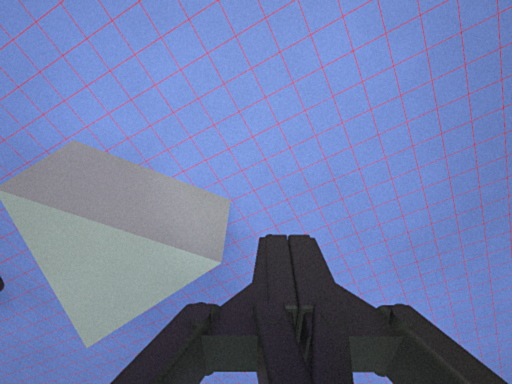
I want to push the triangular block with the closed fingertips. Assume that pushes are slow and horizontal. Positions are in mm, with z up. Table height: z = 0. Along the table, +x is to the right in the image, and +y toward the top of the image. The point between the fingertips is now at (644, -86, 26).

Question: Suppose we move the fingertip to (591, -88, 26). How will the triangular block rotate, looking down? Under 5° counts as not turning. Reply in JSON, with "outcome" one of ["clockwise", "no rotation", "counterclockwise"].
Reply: {"outcome": "counterclockwise"}

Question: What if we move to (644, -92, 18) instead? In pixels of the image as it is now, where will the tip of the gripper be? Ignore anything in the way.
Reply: (282, 251)

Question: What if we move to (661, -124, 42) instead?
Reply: (334, 372)

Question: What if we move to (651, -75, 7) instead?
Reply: (299, 194)

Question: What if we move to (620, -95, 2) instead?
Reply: (218, 230)
